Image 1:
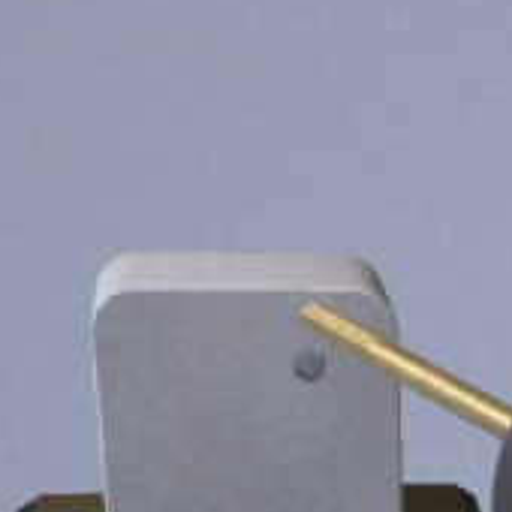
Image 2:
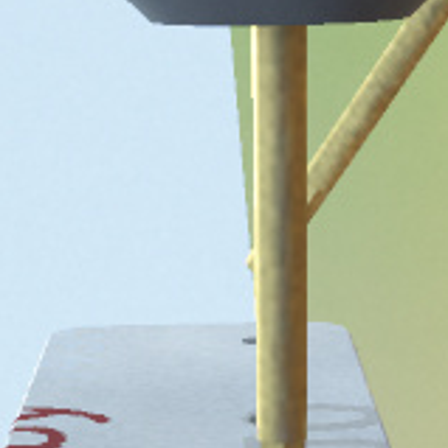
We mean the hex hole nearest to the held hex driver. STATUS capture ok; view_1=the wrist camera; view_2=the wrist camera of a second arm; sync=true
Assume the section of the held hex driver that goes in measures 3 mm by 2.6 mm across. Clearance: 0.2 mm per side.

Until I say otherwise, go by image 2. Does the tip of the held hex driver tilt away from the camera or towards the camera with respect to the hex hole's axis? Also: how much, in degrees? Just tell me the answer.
9° away
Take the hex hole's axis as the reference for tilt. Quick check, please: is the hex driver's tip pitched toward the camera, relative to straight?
No
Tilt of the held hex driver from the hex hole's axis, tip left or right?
Left
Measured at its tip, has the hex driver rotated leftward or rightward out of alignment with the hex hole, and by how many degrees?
Leftward, 33°
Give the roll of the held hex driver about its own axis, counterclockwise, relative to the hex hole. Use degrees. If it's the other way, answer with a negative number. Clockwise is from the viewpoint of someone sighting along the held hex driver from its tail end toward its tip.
+5
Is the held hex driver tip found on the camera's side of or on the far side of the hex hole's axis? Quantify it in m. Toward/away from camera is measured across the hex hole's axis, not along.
0.0064 m to the far side
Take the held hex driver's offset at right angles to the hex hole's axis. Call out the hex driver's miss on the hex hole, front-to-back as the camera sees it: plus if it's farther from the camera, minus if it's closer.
+6.4 mm
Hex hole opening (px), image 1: (310, 366)
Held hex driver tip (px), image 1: (311, 315)
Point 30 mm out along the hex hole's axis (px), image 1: (330, 459)
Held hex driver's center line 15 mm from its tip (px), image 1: (414, 372)
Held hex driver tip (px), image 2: (257, 270)
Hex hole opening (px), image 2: (258, 340)
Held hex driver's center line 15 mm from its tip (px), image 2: (346, 138)
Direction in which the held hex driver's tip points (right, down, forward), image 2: [-0.53, 0.74, 0.41]
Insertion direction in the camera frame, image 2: [0.02, 0.95, 0.33]
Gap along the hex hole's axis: 0.0052 m
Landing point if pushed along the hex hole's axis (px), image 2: (257, 325)
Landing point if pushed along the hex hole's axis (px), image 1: (308, 303)
